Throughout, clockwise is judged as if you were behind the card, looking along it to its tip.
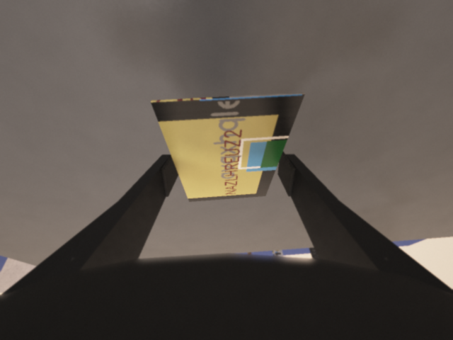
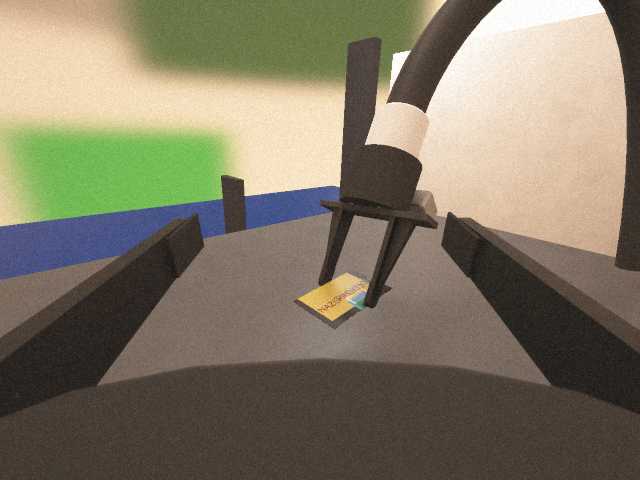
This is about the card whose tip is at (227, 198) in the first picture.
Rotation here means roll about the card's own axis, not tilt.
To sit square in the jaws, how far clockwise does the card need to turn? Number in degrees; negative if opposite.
+5
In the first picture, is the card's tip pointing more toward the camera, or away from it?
Away
